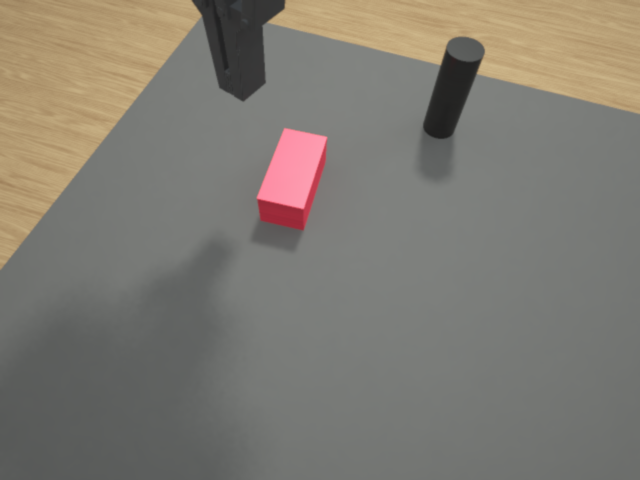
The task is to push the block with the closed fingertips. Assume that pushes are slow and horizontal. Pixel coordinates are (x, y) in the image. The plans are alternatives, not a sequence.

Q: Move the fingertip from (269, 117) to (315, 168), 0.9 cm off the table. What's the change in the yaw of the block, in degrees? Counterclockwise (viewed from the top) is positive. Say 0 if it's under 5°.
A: -49

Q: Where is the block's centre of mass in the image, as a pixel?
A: (294, 178)

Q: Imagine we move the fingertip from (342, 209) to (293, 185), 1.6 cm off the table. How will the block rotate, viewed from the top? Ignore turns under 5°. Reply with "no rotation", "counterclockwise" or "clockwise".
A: clockwise

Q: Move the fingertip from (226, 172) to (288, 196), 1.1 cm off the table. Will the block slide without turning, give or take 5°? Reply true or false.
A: false

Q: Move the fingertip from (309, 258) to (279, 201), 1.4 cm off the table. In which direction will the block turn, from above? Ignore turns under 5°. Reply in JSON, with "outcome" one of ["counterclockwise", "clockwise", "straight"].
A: {"outcome": "clockwise"}

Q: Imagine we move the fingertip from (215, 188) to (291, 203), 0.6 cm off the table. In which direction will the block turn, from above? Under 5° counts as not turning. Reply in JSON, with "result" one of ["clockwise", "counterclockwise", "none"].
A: {"result": "counterclockwise"}

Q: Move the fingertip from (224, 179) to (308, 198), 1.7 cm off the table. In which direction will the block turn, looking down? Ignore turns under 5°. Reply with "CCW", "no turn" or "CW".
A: CCW

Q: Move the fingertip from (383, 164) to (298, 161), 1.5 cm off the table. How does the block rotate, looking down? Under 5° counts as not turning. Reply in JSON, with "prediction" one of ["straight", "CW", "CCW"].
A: {"prediction": "CCW"}

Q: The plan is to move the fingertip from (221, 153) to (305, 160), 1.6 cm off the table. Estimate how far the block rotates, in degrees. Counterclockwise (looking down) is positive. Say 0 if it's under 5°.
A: -42

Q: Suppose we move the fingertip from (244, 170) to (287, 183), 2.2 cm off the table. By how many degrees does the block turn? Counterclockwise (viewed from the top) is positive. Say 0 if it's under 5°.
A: 31
